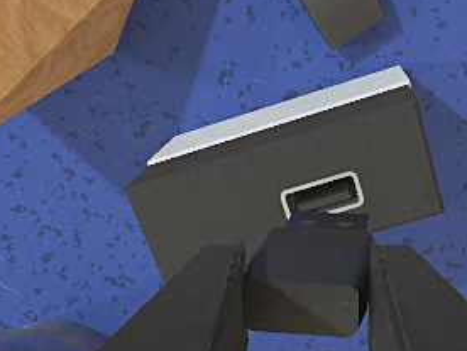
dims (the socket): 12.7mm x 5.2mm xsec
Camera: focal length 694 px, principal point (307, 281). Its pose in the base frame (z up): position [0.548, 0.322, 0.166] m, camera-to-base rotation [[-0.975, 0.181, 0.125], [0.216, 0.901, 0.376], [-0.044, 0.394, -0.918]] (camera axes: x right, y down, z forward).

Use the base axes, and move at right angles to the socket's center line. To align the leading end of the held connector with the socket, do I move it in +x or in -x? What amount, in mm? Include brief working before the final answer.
Move right ≈ -1.7 mm, along [-0.96, 0.27, 0.00]
Move away from the camera ≈ 0.5 mm, along [0.27, 0.96, 0.00]
x: -1.7 × -0.96 + 0.5 × 0.27 = 1.8 mm
Answer: 1.8 mm +x
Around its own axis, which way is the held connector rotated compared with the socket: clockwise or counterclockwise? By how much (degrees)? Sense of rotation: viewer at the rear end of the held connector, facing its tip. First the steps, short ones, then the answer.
Across its tip, its midline runs from (292, 224) to (369, 227)
Matched to the socket, that would run from (294, 235) to (367, 216)
So it's rolled about 18° clockwise
Answer: 18° clockwise
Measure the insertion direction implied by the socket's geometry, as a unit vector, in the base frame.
[0.00, 0.00, -1.00]
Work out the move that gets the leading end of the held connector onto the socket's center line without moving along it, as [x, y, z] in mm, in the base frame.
[1.8, 0.1, 0.0]
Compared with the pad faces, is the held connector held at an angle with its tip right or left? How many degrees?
8° right
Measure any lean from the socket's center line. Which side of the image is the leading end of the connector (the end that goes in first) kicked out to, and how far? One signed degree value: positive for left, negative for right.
-6°
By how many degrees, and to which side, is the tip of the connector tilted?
6° to the right
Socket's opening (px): (322, 198)
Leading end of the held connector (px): (330, 225)
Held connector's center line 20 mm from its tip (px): (312, 273)
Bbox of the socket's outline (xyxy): [283, 174, 360, 221]
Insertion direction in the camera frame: [0.04, -0.39, 0.92]
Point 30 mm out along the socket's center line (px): (316, 260)
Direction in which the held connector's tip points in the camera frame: [0.15, -0.38, 0.91]
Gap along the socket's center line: 16.4 mm
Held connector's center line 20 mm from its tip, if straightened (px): (328, 275)
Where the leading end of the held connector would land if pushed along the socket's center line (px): (332, 196)
